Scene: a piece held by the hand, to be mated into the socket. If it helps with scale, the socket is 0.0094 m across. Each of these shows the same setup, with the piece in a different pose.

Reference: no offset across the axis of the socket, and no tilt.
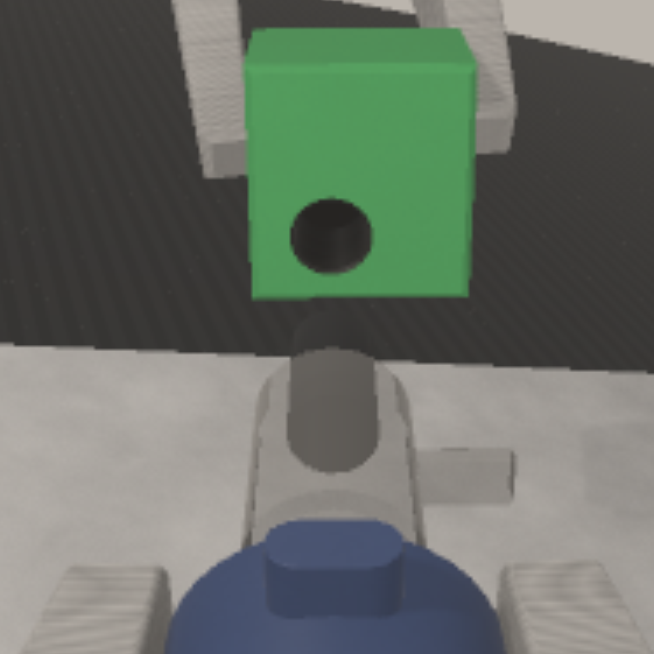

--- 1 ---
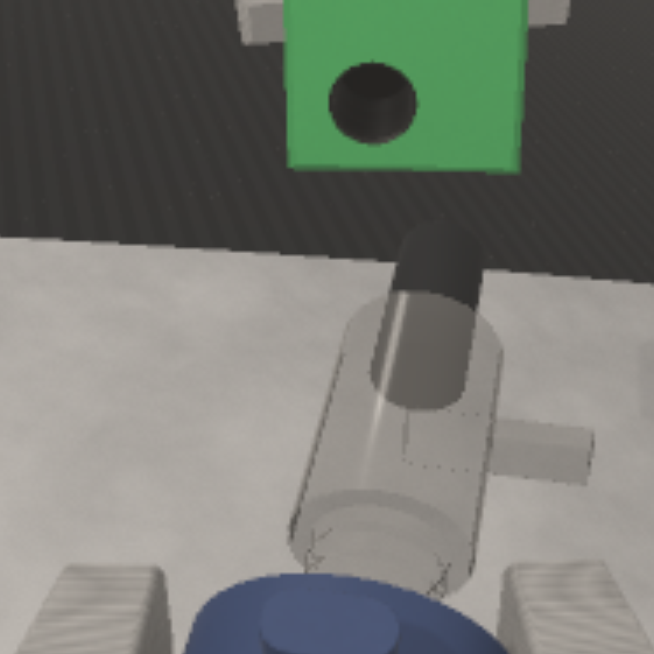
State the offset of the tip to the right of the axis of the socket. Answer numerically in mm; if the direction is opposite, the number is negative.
7.4
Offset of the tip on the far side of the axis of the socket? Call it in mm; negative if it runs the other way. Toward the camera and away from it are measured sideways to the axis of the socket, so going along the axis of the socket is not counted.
5.0
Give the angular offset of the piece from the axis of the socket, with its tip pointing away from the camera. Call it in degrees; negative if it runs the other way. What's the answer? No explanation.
-11

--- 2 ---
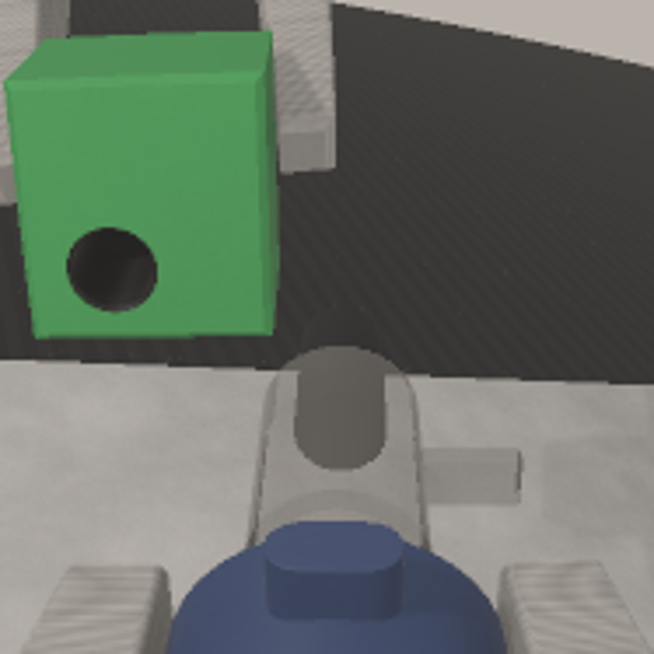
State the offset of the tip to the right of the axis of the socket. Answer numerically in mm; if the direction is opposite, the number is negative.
25.6
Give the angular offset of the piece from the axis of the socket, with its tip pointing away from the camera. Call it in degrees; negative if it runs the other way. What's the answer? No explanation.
-1

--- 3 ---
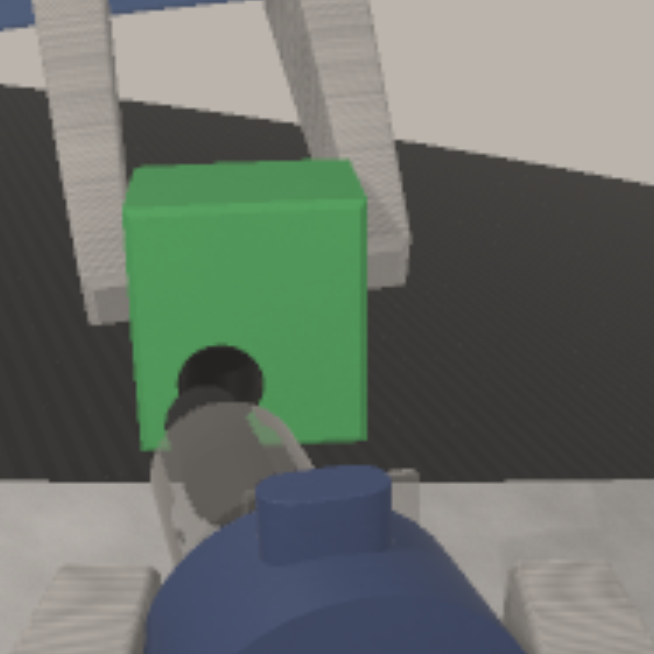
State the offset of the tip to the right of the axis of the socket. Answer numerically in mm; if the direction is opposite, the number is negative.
-1.8
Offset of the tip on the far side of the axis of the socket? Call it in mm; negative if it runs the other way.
-3.3
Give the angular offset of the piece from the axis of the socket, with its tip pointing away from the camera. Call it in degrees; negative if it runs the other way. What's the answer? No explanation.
6

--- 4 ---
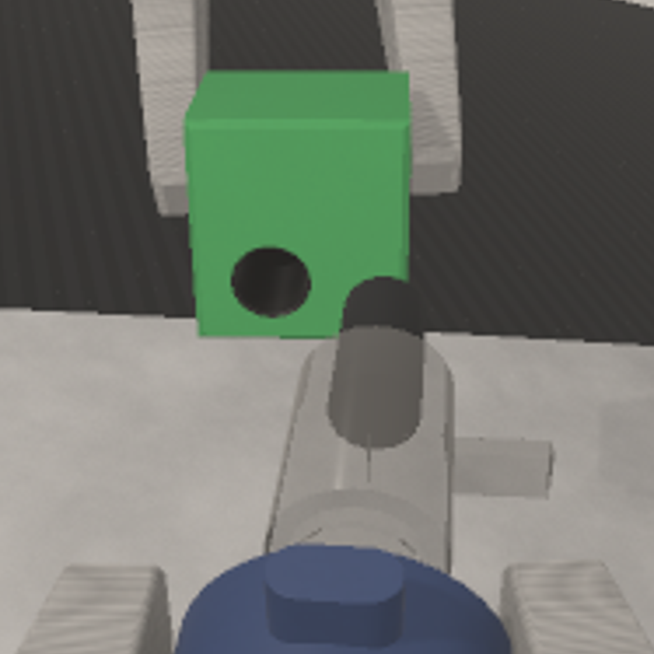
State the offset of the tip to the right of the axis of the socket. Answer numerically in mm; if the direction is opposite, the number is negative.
13.3
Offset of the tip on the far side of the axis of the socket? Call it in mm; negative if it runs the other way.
-14.3
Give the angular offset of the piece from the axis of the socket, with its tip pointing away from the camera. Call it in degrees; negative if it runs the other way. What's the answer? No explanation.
-3

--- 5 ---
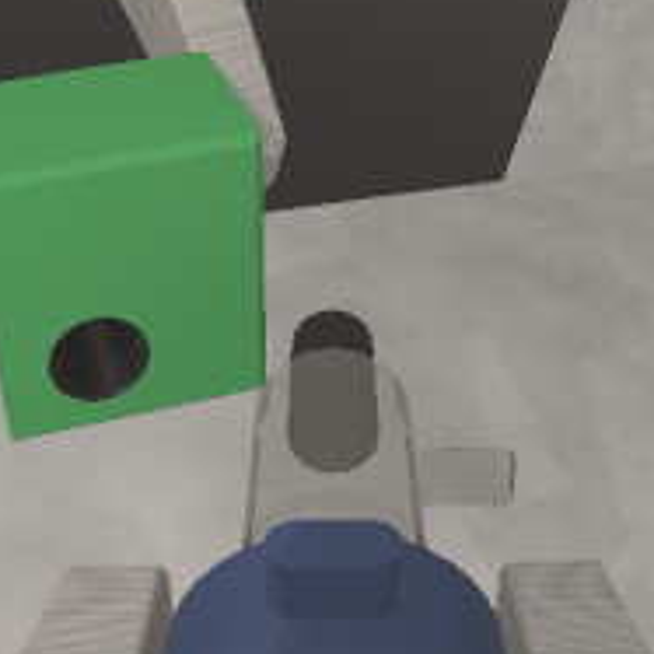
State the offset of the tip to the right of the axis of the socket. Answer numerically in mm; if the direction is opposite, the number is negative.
22.1
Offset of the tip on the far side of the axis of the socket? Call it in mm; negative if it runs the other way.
8.3
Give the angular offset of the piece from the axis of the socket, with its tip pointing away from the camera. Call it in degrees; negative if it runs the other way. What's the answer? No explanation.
16
